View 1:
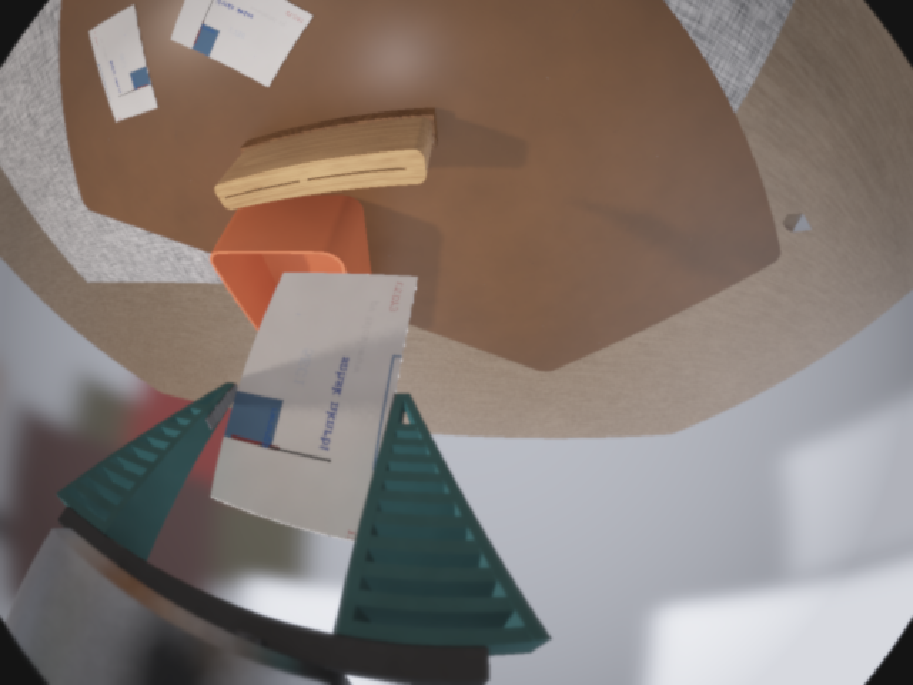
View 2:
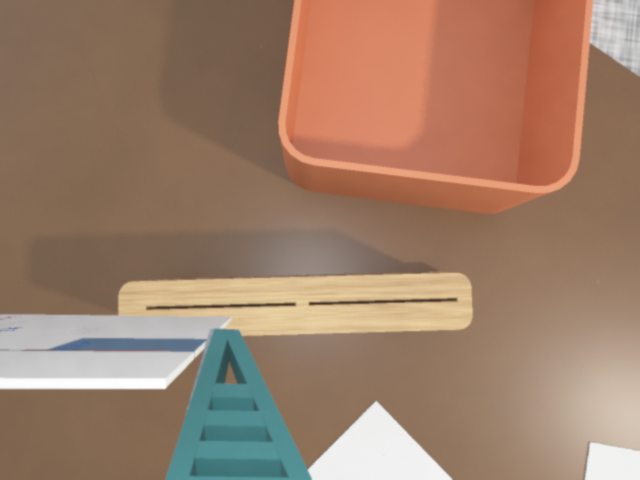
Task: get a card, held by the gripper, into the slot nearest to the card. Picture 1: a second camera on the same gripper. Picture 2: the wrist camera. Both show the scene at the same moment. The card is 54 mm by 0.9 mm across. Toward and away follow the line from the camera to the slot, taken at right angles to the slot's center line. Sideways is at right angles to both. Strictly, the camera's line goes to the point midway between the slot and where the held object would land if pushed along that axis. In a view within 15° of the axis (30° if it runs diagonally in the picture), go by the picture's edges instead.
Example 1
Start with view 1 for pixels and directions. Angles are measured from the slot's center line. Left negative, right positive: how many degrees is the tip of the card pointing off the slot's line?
3°
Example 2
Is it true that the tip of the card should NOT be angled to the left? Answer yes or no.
no
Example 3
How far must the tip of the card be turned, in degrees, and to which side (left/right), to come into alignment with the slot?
3 degrees, left
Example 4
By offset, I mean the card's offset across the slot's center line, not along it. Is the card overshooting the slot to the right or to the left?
right
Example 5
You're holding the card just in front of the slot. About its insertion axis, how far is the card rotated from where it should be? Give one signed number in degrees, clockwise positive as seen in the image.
+2°
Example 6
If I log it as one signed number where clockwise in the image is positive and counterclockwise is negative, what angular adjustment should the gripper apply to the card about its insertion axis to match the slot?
-2°
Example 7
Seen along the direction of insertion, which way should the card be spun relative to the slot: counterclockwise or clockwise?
It should be spun counterclockwise.
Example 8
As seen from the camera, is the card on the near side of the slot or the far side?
near
